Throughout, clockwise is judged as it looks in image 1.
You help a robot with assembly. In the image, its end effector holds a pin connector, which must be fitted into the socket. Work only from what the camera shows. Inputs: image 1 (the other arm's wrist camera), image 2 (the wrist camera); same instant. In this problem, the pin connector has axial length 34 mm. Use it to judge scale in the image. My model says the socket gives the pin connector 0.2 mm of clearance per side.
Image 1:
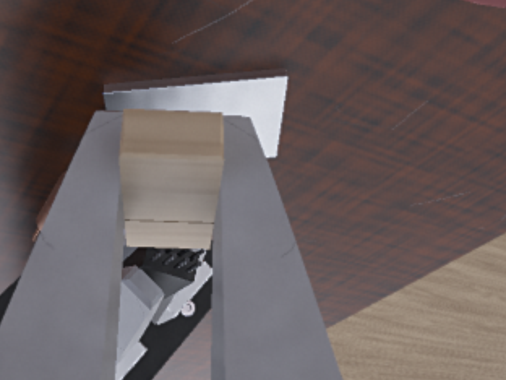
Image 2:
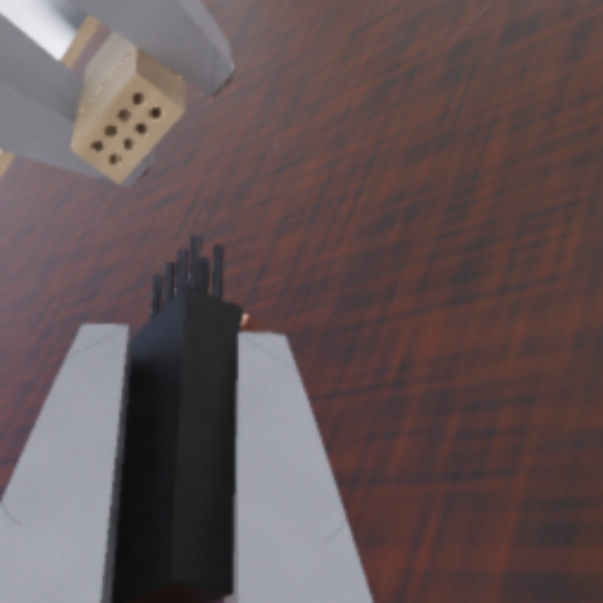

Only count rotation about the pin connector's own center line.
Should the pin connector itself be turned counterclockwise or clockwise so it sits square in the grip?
clockwise
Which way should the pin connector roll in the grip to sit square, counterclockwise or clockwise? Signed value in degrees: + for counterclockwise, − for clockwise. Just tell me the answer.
-28
